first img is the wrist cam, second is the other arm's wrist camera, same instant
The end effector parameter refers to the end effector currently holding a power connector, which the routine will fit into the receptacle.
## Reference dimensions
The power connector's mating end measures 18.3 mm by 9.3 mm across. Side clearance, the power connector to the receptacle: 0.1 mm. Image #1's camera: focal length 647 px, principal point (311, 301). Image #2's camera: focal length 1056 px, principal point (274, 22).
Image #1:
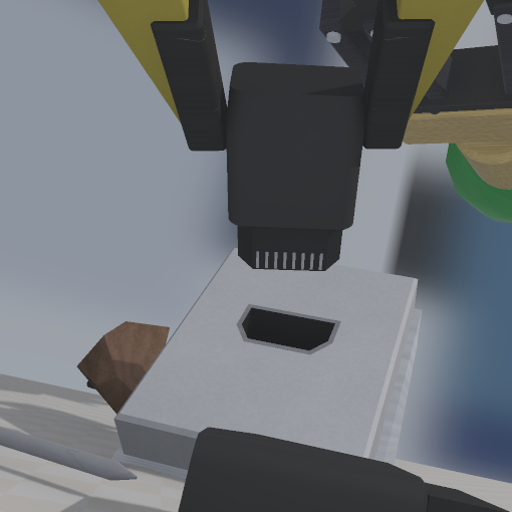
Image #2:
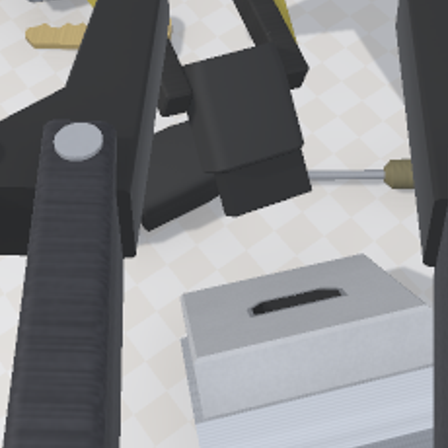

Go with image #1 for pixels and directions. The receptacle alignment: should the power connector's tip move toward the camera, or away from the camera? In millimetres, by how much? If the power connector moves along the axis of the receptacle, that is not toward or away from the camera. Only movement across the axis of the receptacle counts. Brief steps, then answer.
Image #1: tip at (288, 255), receptacle at (285, 329)
Image #2: tip at (265, 203), receptacle at (295, 300)
Let g be the gap along the axis, d the offset away from image #1's camera, and s the offset to the right in image #1
s ≈ 1.0 mm
In image #1 it looks 13.4 mm out along the axis: 0.76 g + 0.65 d = 13.4
In image #2 it looks 20.5 mm out along the axis: 0.97 g - 0.21 d - 0.1 s = 20.5
Solving: g = 20.5 mm, d = -3.4 mm
Answer: away, 3.4 mm

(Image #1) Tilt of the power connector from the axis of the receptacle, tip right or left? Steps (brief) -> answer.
Tip at (288, 255)
30 mm back along its center line: (296, 94)
If it were straight, that would be at (284, 92)
The difference has a component of 11.7 px right
At about 6.59 px/mm, that's 11.7 / 6.59 = 1.8 mm
Its back end leans asin(1.8 / 30) = 3° that way, so its tip points left
Answer: left

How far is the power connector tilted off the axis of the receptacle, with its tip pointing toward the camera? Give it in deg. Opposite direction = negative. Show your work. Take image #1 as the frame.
If it were straight, the power connector would be seen about 56° from end-on
It's seen about 54° from end-on
Its back end leans 56 - 54 = 2° toward the camera, so its tip points away from the camera
Answer: -2

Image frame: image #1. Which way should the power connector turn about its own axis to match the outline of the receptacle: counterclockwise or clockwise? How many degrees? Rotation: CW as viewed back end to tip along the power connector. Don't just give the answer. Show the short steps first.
Across its tip, its midline runs from (238, 253) to (339, 257)
Matched to the receptacle, that would run from (241, 244) to (337, 266)
So it's rolled about 18° counterclockwise
Answer: clockwise, 18 degrees
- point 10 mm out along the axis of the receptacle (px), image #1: (284, 290)
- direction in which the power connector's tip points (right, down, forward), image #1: [-0.06, 0.76, 0.64]
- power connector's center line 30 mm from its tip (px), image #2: (229, 65)
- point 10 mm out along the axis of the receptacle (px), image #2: (286, 252)
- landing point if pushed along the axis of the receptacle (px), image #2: (284, 299)
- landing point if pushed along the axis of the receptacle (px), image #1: (291, 339)
